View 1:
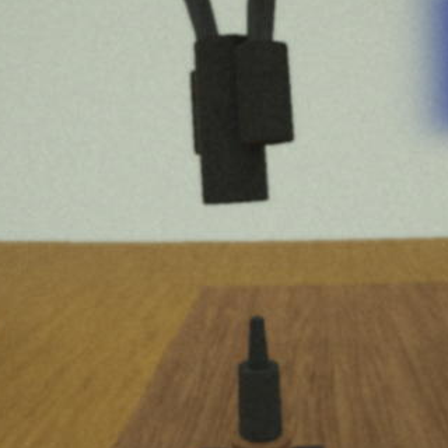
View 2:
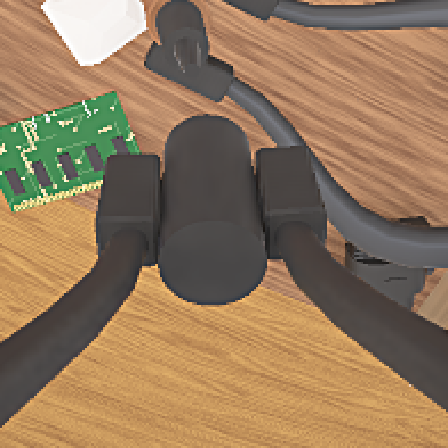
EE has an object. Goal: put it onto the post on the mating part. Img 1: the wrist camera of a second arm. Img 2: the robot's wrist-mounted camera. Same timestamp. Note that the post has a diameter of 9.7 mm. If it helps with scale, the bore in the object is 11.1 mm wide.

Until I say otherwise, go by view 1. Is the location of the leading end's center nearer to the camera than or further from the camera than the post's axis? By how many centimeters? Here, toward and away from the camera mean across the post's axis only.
nearer, 0.16 cm
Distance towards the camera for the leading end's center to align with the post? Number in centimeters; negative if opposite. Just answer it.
-0.16
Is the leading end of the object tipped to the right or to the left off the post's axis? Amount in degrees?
right, 2°
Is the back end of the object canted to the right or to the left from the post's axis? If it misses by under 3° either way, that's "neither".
neither
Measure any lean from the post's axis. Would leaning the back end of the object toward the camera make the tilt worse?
No
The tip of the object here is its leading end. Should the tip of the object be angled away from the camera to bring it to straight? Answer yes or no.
yes
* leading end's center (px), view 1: (235, 202)
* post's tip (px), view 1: (256, 317)
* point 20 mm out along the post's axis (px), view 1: (253, 221)
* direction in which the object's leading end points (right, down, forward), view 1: [0.06, 1.00, 0.03]
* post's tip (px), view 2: (192, 70)
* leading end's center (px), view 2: (207, 151)
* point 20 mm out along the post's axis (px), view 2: (204, 118)
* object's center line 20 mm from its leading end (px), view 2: (210, 217)
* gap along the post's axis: 2.40 cm
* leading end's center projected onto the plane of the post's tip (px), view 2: (191, 90)
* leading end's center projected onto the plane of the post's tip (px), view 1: (240, 321)
